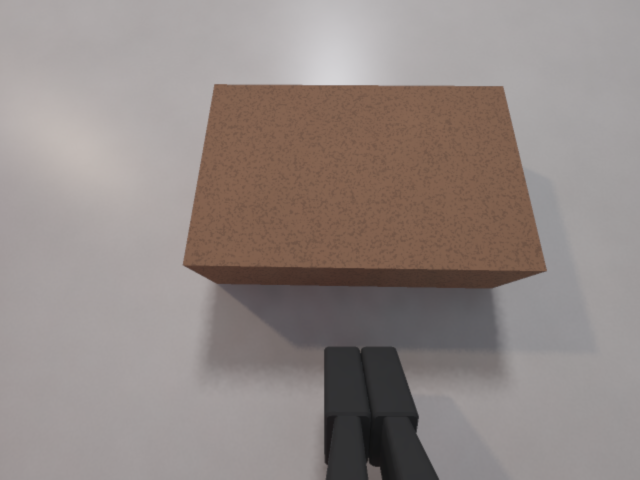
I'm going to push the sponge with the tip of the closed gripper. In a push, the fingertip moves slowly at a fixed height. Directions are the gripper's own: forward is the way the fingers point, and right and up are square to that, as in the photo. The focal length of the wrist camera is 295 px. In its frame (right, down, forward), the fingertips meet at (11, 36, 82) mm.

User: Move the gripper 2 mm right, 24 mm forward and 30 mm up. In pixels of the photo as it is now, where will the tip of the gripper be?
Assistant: (360, 239)

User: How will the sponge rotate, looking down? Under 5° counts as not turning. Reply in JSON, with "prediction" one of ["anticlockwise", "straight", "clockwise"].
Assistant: {"prediction": "straight"}

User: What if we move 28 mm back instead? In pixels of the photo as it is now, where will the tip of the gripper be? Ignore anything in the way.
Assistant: (375, 478)

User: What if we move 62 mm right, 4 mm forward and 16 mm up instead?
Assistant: (588, 311)
